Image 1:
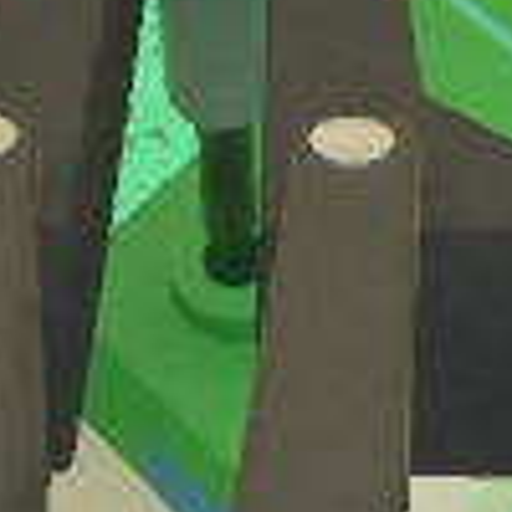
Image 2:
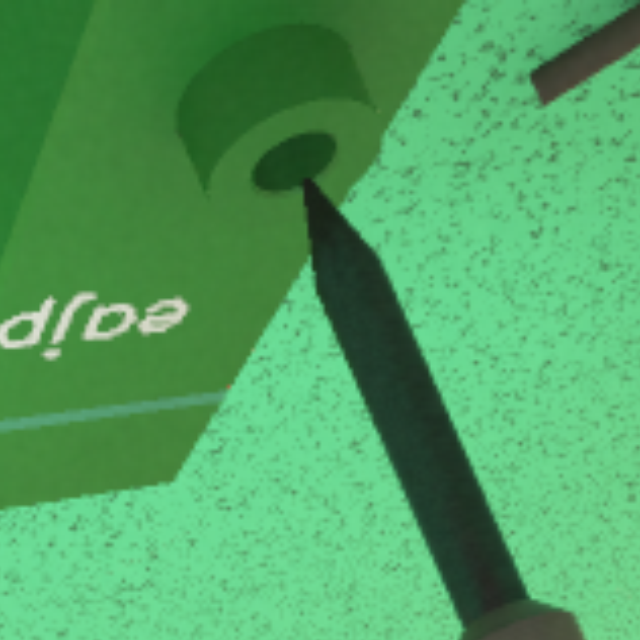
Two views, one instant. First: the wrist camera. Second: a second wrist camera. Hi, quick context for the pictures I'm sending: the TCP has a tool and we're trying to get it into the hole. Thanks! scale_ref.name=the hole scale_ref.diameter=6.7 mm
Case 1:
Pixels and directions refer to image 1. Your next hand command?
It's lined up and straight, so guide it straight in.
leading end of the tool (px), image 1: (231, 254)
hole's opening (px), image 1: (235, 256)
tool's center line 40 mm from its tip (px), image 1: (220, 70)
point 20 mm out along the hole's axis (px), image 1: (230, 171)
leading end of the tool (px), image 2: (307, 181)
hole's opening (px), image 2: (296, 166)
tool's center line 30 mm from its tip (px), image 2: (465, 543)
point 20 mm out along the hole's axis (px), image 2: (400, 405)
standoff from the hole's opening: 1.7 mm
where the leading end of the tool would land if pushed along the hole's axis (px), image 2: (298, 160)
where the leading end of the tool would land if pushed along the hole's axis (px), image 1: (231, 261)
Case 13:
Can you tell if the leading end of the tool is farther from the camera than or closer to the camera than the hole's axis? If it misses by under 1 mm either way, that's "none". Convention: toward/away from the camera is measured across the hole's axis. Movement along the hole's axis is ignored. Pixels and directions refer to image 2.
none
